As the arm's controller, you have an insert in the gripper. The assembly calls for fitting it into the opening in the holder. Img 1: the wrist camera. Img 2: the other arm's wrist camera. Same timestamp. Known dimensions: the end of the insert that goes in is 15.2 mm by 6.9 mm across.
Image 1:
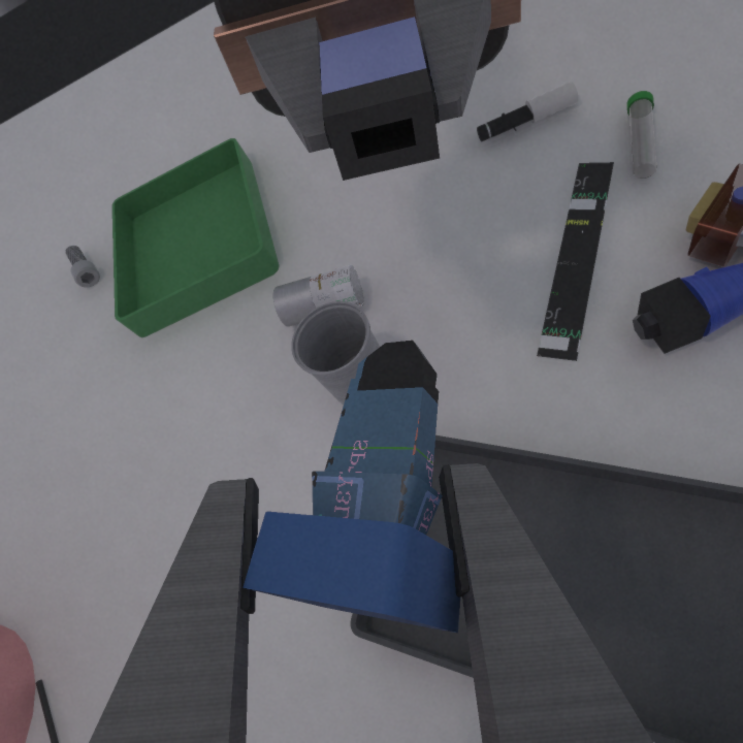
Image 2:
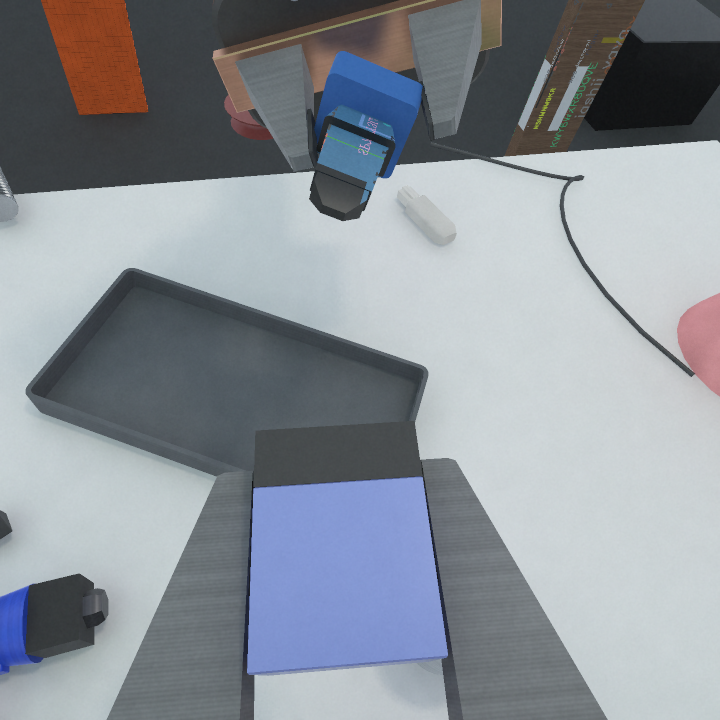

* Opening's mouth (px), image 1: [384, 139]
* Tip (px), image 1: [401, 345]
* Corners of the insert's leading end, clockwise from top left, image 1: [385, 342], [412, 340], [418, 347], [391, 349]
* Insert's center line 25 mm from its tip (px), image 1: [381, 456]
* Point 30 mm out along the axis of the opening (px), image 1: [394, 213]
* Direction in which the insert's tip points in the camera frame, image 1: [0.18, -0.88, 0.43]
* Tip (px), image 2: [332, 213]
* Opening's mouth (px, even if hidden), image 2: [336, 447]
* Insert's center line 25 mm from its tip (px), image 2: [351, 158]
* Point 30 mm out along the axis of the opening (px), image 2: [330, 326]
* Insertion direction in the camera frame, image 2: [0.07, 0.85, -0.52]
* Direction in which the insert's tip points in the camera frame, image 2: [-0.20, 0.81, -0.55]
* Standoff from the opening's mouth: 68.5 mm
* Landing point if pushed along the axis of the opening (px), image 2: [348, 448]
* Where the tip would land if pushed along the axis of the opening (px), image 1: [376, 144]

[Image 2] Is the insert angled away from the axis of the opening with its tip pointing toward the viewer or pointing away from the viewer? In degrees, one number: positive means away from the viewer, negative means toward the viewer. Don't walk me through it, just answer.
-3

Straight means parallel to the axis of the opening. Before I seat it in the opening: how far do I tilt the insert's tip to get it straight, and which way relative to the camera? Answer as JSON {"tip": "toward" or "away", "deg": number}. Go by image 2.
{"tip": "away", "deg": 3}

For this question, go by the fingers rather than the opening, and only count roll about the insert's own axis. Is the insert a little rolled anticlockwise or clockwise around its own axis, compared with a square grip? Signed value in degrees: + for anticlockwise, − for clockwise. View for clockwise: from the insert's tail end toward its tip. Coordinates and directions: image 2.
30

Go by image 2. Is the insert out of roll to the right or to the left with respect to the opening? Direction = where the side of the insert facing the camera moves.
Right

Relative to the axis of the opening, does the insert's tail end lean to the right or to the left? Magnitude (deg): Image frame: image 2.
16 deg right

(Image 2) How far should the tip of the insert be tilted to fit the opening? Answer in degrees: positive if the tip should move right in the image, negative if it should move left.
+16°

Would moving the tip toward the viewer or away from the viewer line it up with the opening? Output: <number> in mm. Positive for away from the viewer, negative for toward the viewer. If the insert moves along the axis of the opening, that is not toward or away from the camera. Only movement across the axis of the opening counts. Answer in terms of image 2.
-1.1

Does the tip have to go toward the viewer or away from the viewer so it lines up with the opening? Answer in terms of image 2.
Toward

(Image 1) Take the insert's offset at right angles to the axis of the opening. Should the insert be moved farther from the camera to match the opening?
No

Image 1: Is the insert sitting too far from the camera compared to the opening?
Yes
